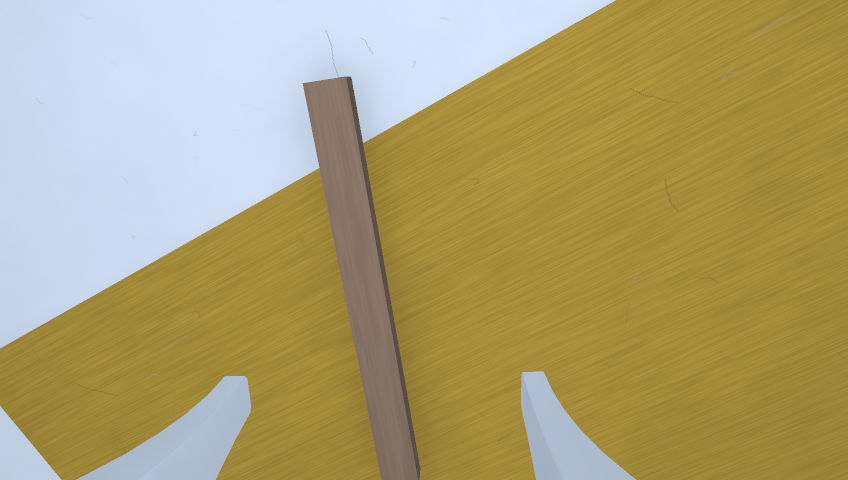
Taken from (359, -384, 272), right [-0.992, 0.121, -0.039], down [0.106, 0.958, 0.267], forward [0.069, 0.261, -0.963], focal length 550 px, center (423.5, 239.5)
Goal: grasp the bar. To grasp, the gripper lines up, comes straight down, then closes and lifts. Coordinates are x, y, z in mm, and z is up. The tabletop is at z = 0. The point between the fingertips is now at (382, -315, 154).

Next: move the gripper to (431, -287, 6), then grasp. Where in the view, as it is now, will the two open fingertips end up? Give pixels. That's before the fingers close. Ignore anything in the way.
(267, 297) and (392, 295)

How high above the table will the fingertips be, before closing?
6 mm

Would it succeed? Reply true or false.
true

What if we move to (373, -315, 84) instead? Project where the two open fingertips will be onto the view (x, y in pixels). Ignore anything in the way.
(339, 288) and (521, 284)

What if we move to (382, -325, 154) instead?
(240, 355) and (518, 351)

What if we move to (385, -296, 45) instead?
(336, 300) and (484, 297)

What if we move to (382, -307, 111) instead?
(300, 342) and (505, 339)

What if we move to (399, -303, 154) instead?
(193, 442) and (455, 439)

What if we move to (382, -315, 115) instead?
(292, 325) and (504, 321)
